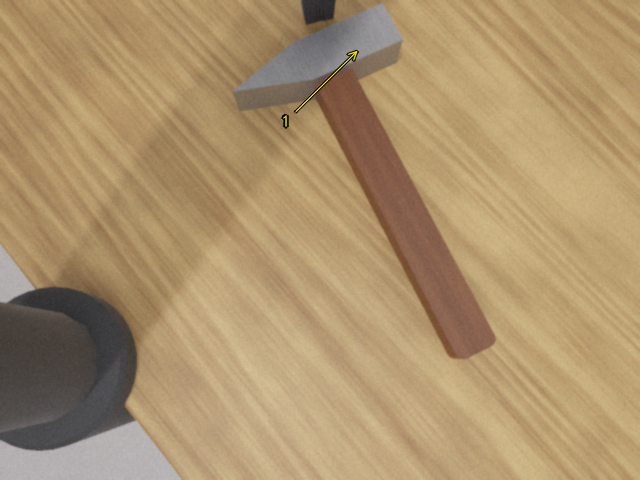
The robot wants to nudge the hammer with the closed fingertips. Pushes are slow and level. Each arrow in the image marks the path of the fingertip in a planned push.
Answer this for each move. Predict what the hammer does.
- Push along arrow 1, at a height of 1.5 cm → It slides along with almost no turn.
